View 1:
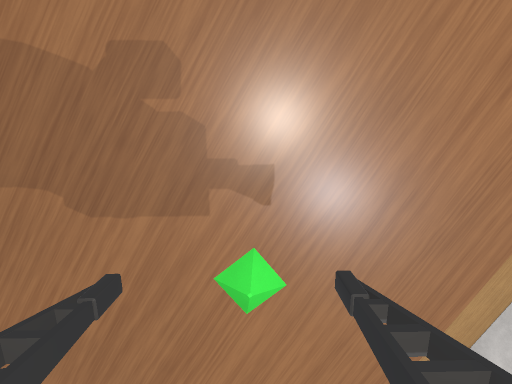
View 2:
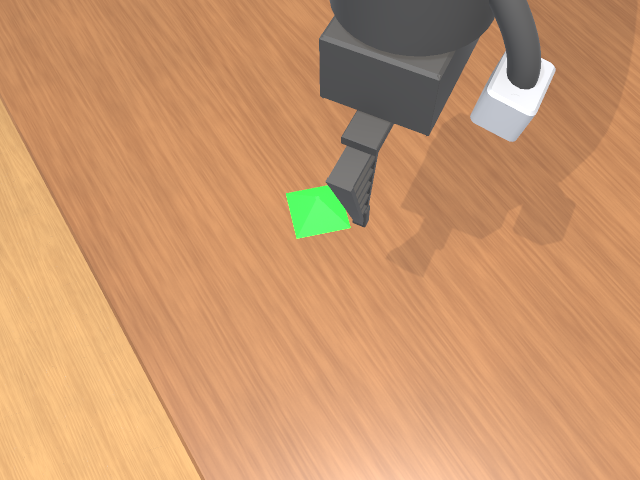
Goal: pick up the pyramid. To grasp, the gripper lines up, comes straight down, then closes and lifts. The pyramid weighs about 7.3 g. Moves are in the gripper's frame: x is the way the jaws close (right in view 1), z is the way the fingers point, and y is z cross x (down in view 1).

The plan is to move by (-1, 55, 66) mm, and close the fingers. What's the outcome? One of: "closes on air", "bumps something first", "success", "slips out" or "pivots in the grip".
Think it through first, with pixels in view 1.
Open fingertips: (180, 300) and (297, 298)
Their height above the table: 7 mm
Way in: clear.
The fingers overlap it by 5 mm from their tips.
They meet a corner or a slope.
That's too steep for friction to hold.
Answer: slips out

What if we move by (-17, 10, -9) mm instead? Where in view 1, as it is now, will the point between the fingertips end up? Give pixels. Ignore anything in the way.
(178, 323)

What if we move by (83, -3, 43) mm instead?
(384, 231)

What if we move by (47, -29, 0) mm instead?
(355, 206)
